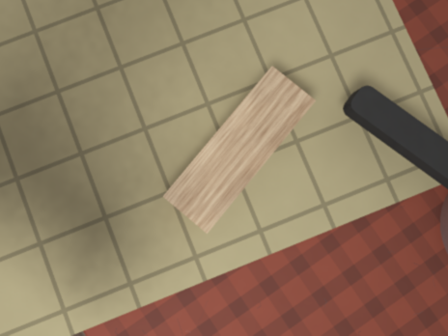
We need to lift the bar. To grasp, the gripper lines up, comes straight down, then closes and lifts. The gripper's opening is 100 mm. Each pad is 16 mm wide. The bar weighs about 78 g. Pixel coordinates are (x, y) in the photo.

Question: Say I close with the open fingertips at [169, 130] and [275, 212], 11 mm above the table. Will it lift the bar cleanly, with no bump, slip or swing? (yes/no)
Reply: yes
